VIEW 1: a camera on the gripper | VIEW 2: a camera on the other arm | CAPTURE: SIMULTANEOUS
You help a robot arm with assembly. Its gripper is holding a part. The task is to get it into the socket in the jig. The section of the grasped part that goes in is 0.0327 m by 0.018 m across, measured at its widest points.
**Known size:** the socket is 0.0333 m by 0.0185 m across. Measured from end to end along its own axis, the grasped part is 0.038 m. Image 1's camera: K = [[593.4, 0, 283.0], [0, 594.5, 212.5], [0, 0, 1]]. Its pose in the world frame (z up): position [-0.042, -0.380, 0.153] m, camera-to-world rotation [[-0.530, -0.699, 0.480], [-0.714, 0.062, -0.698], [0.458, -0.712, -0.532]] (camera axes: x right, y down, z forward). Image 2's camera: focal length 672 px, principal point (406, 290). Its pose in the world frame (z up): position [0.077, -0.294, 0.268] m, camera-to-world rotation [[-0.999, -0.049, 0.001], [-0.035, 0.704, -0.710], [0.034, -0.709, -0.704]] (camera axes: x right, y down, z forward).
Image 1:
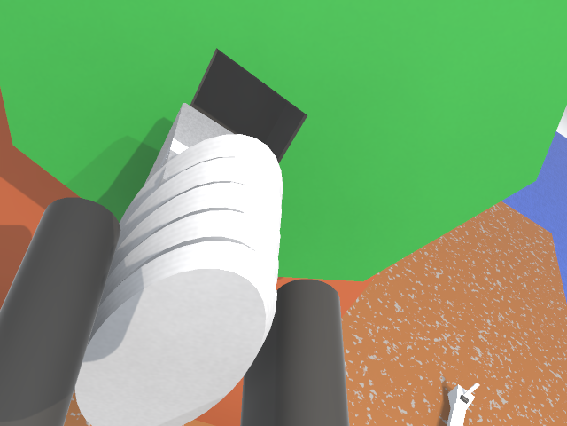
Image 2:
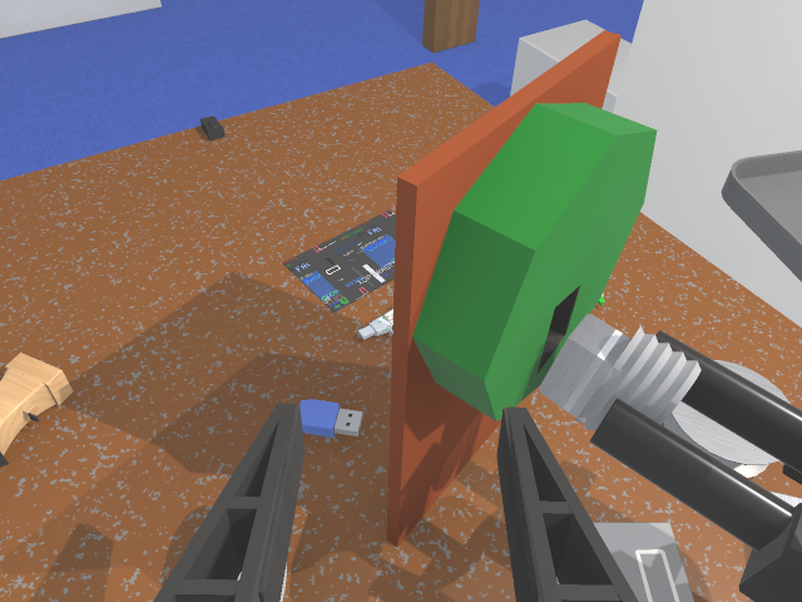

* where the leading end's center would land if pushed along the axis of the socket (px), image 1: (201, 170)
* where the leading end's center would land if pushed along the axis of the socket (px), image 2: (552, 342)

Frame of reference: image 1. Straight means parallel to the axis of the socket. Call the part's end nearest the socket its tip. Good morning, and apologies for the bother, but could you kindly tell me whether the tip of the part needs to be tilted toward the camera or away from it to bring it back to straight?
Away

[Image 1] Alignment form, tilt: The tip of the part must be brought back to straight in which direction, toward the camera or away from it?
The tip must be brought back 9° away from the camera.
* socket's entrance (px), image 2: (559, 326)
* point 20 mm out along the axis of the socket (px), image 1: (218, 216)
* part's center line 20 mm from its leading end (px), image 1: (182, 268)
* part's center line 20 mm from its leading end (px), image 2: (615, 382)
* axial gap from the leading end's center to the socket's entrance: 4.6 mm

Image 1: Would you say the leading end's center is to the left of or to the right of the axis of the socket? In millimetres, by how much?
left, 4.1 mm

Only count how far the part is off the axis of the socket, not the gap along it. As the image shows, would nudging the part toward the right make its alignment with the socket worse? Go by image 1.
No
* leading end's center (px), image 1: (199, 183)
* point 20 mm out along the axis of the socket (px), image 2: (612, 355)
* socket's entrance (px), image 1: (227, 151)
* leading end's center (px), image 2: (563, 349)

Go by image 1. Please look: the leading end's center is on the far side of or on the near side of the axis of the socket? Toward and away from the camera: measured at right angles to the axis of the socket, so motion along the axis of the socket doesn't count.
far side

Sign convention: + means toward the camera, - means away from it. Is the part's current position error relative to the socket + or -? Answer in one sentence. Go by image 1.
The error is -.

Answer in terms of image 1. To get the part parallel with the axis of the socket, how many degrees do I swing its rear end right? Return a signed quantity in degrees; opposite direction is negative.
1
